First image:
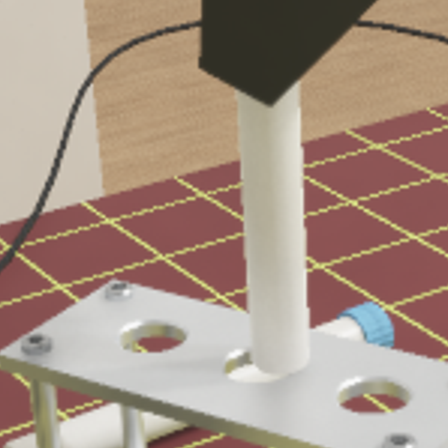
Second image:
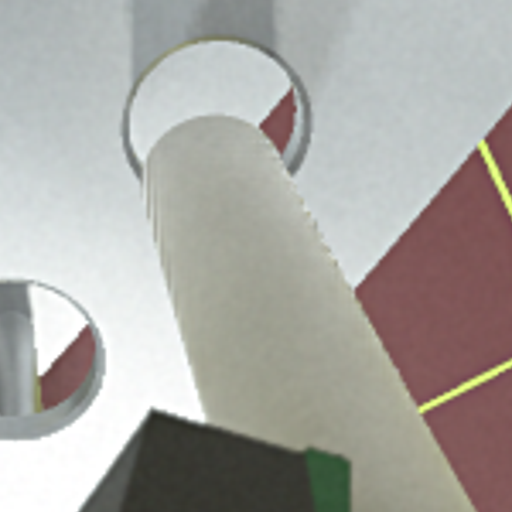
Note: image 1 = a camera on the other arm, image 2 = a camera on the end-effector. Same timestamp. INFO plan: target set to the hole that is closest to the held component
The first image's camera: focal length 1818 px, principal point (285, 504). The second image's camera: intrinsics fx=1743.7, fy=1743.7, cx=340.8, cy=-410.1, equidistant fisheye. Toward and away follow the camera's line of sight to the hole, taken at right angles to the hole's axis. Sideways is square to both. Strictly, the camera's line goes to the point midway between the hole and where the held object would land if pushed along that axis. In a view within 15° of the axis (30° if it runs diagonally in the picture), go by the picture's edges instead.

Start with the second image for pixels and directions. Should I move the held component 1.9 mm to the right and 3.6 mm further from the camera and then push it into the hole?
Not yet. That move goes the wrong way. Move the held component 1.9 mm to the right and 3.6 mm nearer to the camera. Then push it straight in.
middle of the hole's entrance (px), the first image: (258, 364)
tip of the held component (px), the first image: (280, 362)
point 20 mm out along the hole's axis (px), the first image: (253, 267)
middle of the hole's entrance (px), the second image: (217, 127)
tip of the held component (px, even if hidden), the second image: (211, 178)
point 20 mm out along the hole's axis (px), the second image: (258, 220)
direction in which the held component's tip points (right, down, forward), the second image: [-0.20, 0.00, 0.98]
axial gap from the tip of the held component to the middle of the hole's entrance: 0.2 mm
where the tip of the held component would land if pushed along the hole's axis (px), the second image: (210, 177)
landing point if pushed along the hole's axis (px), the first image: (280, 363)
